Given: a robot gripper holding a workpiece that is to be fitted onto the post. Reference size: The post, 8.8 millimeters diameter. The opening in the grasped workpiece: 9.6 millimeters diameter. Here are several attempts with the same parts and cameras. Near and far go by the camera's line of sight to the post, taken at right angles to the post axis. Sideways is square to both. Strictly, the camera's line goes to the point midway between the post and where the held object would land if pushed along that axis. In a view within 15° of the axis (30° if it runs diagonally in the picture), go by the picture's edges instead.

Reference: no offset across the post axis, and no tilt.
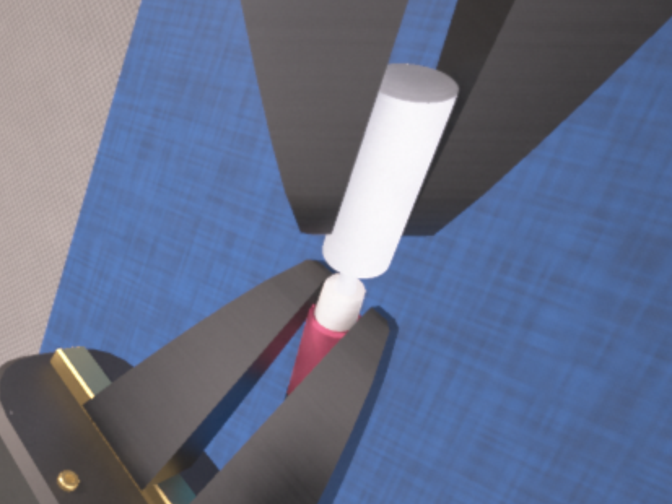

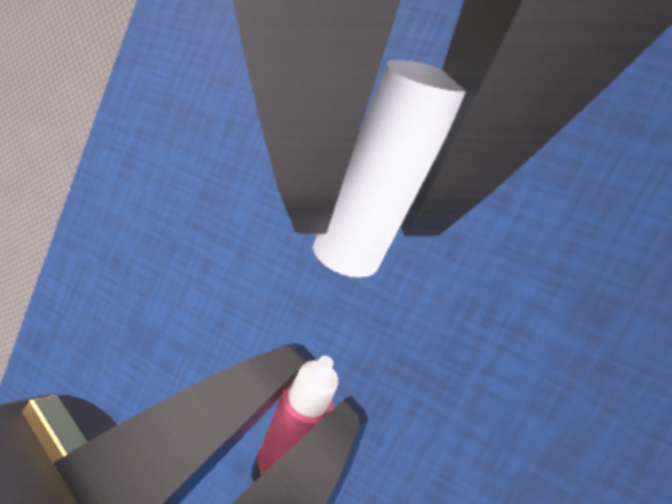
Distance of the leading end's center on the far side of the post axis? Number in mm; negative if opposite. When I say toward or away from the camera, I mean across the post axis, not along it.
9

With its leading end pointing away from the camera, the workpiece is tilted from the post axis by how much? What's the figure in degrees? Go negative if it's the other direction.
-8

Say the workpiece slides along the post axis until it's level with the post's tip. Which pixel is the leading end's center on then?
(318, 320)

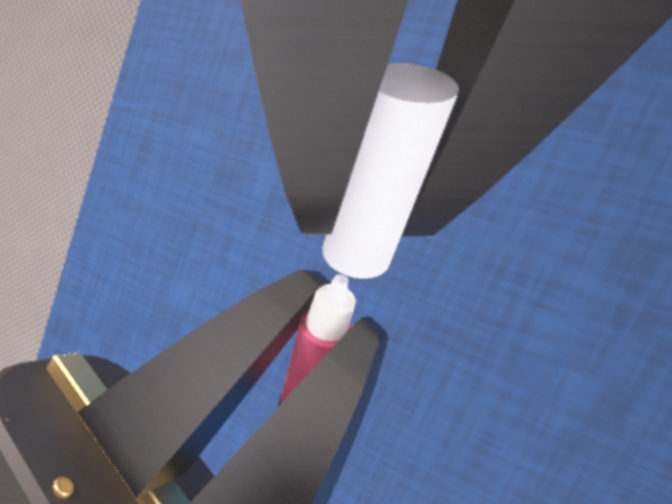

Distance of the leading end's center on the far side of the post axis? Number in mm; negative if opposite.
1

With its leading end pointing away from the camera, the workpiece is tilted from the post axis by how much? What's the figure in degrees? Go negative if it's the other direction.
0

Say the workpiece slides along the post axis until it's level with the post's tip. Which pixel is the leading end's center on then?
(348, 277)

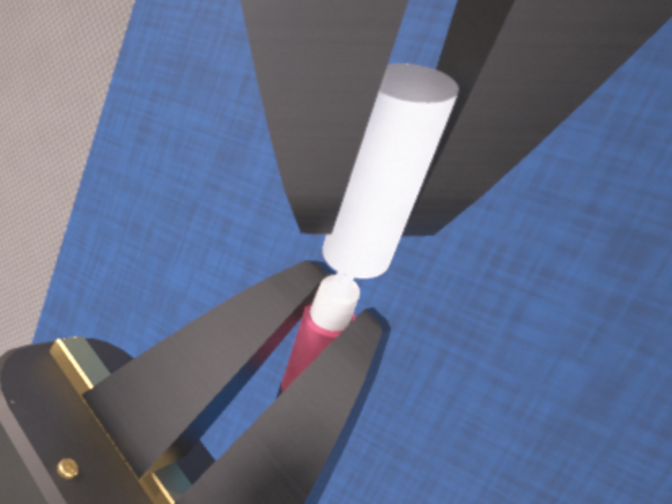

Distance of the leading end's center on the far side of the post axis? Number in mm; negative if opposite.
-1

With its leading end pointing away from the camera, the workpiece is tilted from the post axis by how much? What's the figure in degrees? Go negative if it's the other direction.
-1

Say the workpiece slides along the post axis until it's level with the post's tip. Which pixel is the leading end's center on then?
(347, 276)

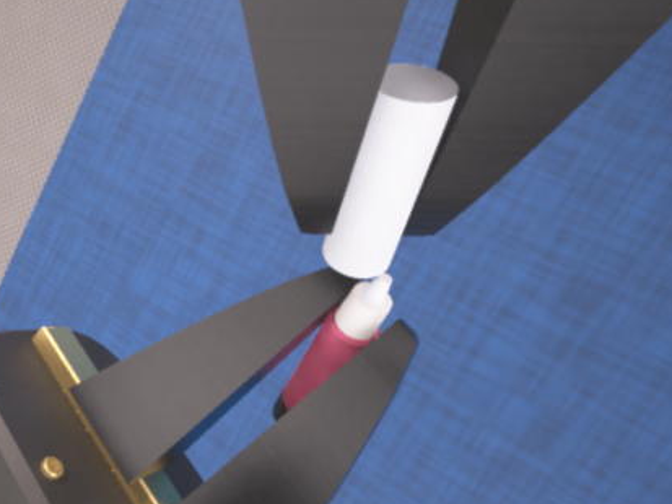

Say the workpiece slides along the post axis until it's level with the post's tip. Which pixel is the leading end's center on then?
(349, 266)

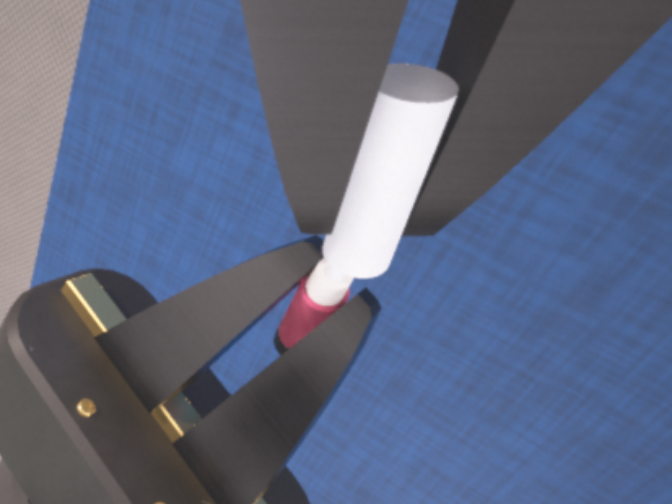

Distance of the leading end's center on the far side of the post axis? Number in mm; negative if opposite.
-2

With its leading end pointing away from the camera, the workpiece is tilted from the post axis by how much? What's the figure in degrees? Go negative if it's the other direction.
-16

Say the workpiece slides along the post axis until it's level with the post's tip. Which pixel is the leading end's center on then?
(344, 272)

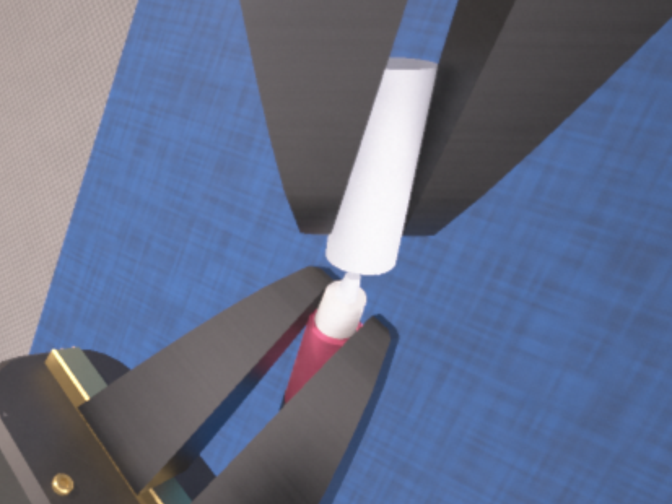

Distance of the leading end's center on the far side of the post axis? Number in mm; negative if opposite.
0

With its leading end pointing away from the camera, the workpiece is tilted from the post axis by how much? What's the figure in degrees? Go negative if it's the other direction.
-13

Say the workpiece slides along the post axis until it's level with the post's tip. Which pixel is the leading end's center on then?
(353, 275)

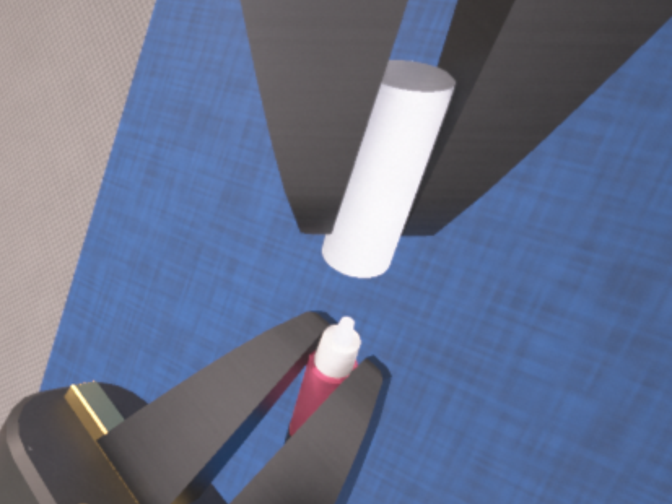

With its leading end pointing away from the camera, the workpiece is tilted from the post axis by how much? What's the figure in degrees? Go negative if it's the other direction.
-3

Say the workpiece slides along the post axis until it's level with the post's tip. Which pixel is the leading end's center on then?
(335, 319)
